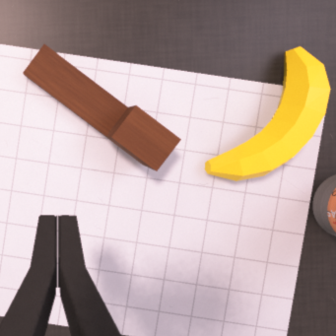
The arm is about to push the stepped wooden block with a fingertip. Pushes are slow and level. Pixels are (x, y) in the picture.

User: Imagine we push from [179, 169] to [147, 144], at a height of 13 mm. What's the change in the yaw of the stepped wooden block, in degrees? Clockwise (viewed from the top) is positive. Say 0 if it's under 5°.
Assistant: 0
